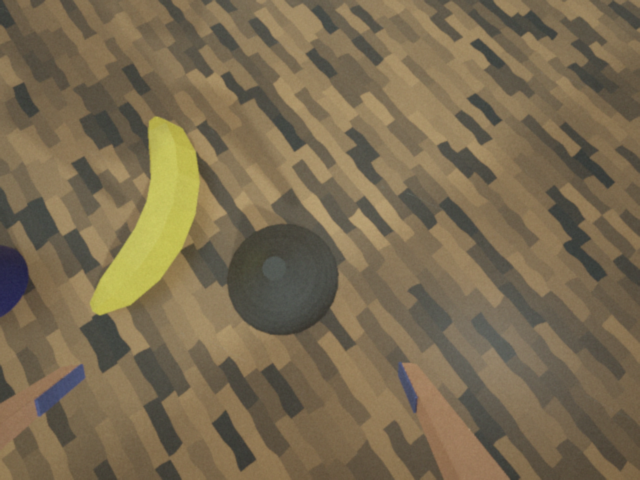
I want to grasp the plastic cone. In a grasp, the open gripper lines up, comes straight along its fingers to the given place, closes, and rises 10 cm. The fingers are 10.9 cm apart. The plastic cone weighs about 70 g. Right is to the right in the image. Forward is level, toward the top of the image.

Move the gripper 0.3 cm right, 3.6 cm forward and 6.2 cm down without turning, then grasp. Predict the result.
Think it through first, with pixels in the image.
Open fingertips: [183, 283] and [370, 282]
Their height above the table: 2.7 cm
Way in: clear.
The fingers overlap it by 1.2 cm from their tips.
They meet a corner or a slope.
That's too steep for friction to hold.
Answer: It slips out of the fingers as they lift.

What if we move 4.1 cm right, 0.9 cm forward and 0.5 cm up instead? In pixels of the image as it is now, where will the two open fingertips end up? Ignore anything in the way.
[200, 344] and [519, 343]

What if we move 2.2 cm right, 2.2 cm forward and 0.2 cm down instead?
[160, 306] and [452, 305]

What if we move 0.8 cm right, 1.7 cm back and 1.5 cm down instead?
[126, 411] and [410, 409]

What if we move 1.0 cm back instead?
[79, 401] and [399, 399]

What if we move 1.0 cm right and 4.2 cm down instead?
[172, 353] and [395, 352]

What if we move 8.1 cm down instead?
[186, 344] and [362, 343]

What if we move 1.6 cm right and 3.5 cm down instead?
[176, 355] and [411, 354]

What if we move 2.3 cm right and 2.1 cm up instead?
[110, 385] and [498, 382]
